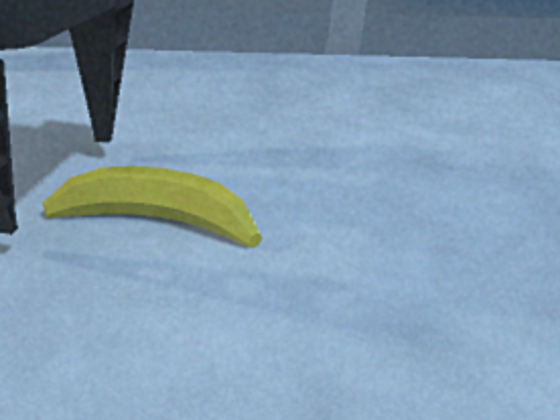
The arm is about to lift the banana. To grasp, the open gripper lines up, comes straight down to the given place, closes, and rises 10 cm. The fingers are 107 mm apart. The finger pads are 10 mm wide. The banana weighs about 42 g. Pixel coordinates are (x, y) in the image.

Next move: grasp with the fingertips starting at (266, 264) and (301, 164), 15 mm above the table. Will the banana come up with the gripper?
No.
